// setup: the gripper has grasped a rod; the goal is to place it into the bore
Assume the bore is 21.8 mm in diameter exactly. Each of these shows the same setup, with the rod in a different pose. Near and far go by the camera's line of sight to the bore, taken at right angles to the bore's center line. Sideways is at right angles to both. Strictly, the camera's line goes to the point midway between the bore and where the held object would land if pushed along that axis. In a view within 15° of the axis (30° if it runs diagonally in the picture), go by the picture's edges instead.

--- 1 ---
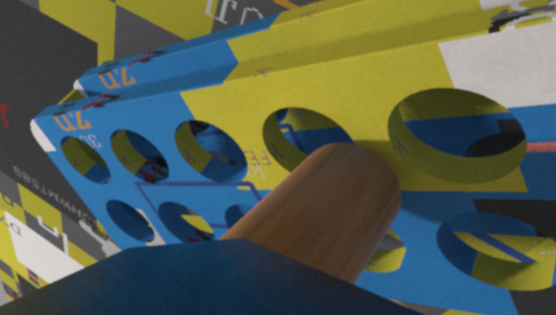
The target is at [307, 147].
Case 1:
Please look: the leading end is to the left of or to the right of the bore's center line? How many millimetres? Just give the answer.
11.3 mm right
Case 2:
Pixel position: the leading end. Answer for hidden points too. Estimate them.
[348, 188]

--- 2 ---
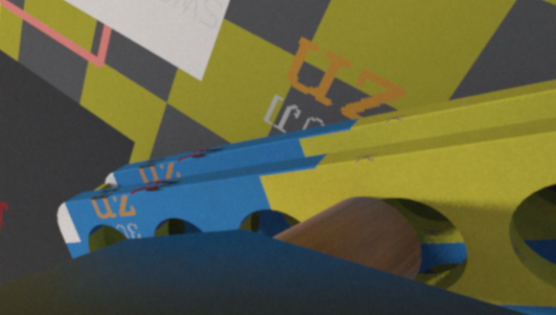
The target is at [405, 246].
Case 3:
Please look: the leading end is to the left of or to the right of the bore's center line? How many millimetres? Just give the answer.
6.1 mm left
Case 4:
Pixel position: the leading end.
[368, 245]

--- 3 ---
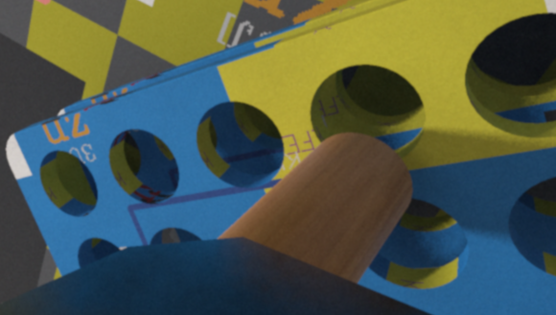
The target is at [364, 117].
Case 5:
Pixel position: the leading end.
[358, 179]

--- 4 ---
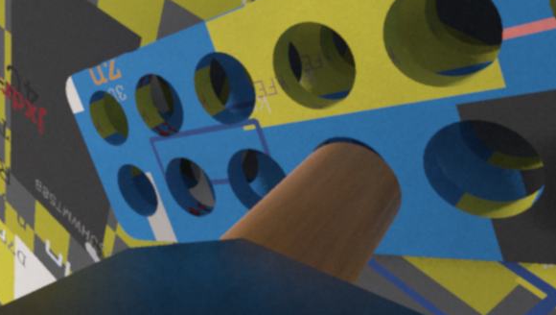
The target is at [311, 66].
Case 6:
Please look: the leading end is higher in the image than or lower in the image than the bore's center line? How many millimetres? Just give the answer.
26.1 mm lower
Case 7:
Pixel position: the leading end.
[348, 188]

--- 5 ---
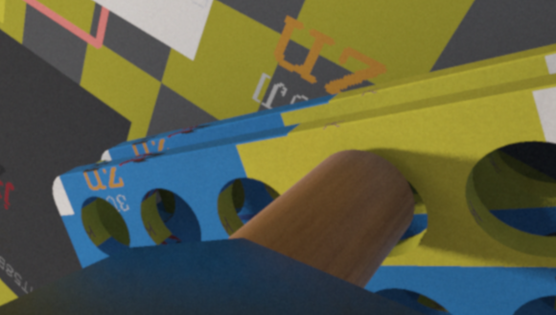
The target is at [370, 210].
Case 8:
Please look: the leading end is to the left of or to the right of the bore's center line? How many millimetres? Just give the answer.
3.1 mm left
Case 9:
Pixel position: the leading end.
[361, 196]
